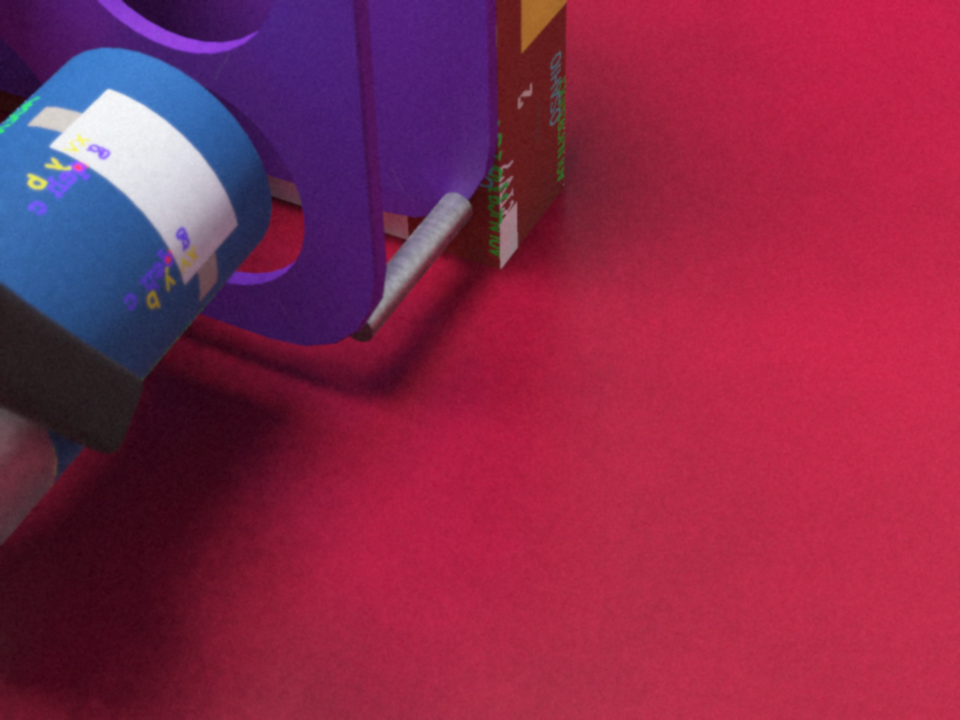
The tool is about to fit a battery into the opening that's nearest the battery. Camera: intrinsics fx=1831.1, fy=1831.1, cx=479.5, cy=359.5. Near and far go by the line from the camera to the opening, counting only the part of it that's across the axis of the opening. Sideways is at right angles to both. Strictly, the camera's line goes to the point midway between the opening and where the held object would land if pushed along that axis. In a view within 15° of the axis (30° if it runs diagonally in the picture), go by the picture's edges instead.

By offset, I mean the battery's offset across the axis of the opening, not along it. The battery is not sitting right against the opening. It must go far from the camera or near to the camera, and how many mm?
Far from the camera, by 5.6 mm.

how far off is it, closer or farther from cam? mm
closer, 5.6 mm

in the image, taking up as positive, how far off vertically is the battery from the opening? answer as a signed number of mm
+5.2 mm

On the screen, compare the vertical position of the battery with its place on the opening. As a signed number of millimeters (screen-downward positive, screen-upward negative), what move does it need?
+5.2 mm

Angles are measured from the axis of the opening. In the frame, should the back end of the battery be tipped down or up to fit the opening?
up

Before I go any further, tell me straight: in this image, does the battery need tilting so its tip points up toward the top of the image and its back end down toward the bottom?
No
